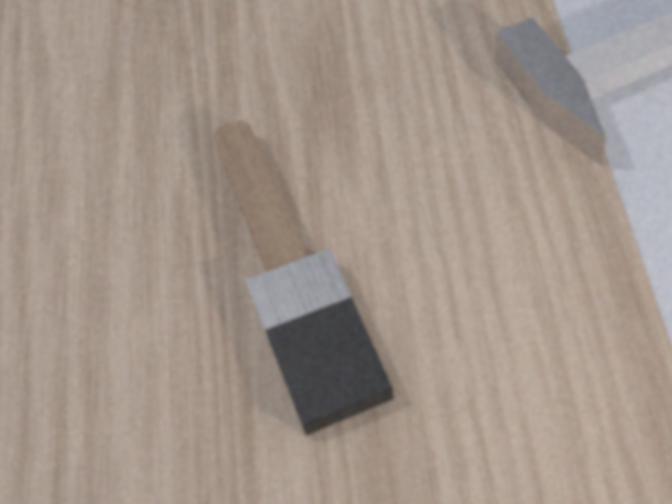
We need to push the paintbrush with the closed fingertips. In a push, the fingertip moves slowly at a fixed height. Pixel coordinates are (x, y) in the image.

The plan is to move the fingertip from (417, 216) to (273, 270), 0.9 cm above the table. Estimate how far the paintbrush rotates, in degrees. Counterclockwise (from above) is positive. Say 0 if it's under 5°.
7
